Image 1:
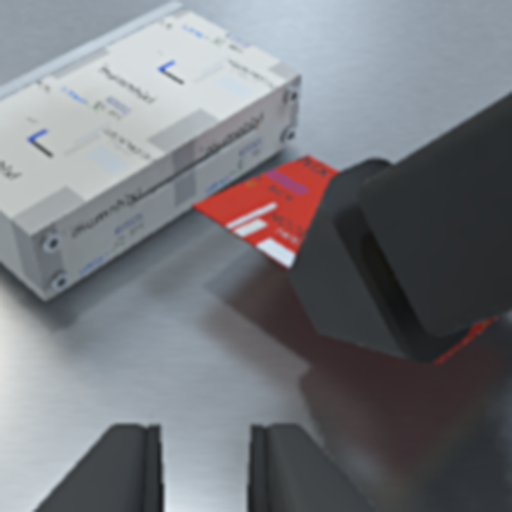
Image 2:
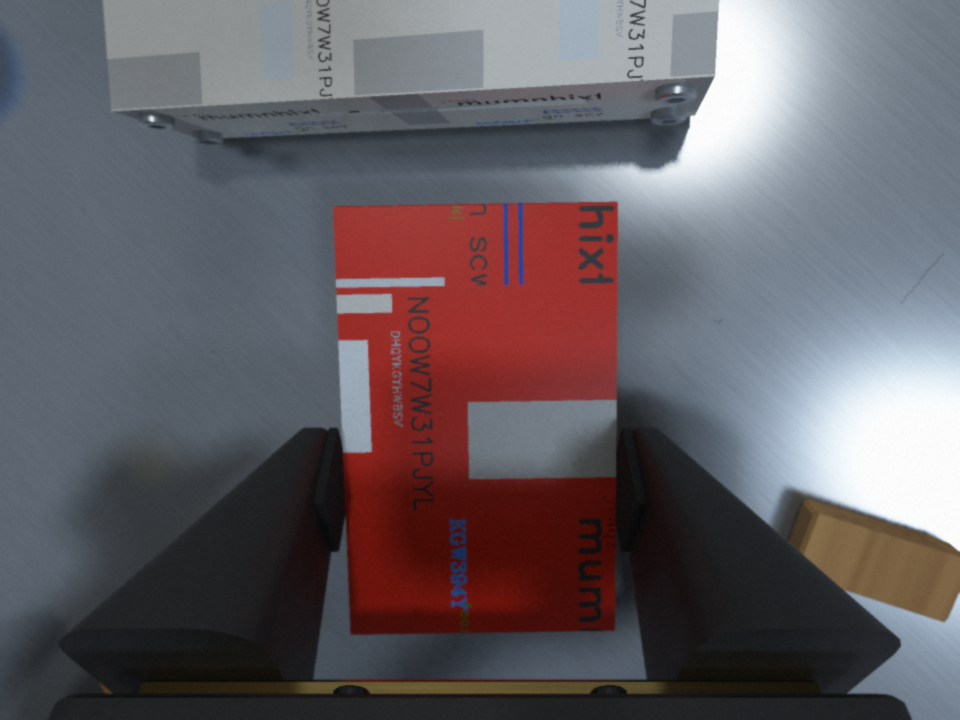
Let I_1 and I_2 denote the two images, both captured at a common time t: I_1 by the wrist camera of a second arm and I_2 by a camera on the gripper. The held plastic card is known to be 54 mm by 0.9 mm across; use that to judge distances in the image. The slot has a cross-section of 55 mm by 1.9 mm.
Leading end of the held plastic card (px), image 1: [252, 178]
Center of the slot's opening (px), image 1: [195, 165]
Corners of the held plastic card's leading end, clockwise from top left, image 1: [194, 202], [305, 155], [304, 157], [194, 205]
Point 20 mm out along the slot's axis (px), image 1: [240, 195]
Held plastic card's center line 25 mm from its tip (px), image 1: [314, 215]
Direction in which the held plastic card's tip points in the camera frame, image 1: [-0.71, -0.51, 0.49]
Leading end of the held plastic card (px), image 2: [475, 204]
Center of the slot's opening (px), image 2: [437, 109]
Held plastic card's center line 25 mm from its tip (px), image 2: [477, 335]
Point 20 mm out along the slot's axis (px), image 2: [437, 216]
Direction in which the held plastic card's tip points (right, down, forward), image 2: [-0.02, -0.99, -0.11]
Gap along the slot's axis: 17.8 mm
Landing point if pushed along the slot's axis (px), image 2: [475, 106]
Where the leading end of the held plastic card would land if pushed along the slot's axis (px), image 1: [213, 153]
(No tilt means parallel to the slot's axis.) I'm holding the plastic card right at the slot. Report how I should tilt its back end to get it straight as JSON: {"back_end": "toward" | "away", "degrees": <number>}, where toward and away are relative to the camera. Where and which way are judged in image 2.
{"back_end": "away", "degrees": 2}
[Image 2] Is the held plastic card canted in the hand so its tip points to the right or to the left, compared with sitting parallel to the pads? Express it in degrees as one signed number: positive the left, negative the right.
1
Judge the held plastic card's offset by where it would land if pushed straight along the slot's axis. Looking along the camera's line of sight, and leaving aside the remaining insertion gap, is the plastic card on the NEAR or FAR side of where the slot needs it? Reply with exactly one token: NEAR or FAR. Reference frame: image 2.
NEAR
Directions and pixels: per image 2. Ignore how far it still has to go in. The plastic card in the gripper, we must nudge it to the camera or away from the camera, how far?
Away from the camera, 2.4 mm.
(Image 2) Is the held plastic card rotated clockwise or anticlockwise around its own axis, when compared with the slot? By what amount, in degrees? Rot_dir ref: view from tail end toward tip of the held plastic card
12° clockwise
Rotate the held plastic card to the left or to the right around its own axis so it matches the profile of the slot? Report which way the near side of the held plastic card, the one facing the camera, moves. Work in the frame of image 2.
Left
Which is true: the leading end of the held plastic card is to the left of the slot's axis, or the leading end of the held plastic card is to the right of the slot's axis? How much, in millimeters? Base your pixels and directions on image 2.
7.2 mm right
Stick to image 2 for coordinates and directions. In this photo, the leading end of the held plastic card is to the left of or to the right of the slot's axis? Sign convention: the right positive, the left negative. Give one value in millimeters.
7.2
